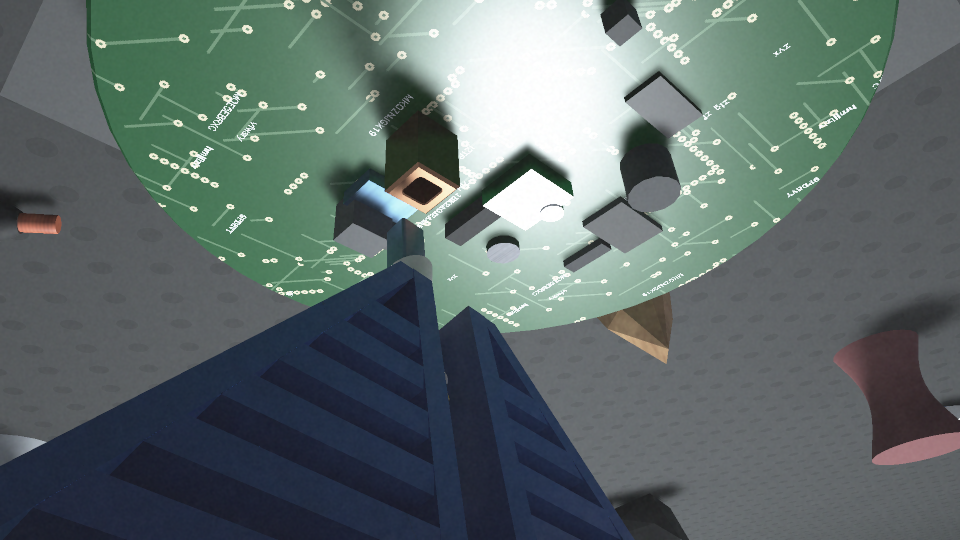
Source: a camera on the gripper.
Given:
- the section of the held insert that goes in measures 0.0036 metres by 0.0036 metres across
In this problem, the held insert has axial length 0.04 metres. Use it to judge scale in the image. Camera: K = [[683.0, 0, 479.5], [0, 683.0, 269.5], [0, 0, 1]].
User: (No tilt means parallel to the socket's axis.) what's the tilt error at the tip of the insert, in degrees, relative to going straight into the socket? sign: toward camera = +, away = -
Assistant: -14°

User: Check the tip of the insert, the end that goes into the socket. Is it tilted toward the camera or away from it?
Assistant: Away from it

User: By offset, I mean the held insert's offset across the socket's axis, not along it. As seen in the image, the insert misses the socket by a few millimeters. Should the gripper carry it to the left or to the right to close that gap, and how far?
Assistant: To the right, 2.2 mm

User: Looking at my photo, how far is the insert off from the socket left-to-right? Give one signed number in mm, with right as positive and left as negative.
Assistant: -2.2 mm

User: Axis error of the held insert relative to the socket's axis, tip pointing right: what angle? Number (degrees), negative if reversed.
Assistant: -2

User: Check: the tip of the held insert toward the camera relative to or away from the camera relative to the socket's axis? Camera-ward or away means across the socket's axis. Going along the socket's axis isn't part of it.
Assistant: away

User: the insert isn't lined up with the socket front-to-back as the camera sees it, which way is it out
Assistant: back, away from the camera

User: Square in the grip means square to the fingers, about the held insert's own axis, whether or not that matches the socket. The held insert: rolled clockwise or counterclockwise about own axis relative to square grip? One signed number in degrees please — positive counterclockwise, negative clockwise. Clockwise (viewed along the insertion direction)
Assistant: 1
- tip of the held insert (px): [405, 232]
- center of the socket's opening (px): [422, 191]
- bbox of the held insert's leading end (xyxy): [385, 215, 424, 247]
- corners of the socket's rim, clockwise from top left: [401, 192], [420, 176], [443, 189], [424, 205]
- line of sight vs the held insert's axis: 36 degrees
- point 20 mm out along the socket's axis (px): [423, 324]
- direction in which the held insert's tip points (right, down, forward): [-0.11, -0.63, 0.77]
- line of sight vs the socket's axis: 47 degrees
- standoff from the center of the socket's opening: 4.5 mm
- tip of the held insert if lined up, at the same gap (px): [422, 218]
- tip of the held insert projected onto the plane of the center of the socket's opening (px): [405, 205]
